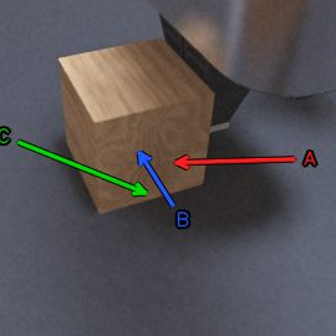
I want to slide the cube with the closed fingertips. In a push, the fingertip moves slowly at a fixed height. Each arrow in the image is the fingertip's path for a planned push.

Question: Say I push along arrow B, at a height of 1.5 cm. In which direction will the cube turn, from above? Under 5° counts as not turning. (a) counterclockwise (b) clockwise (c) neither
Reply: c
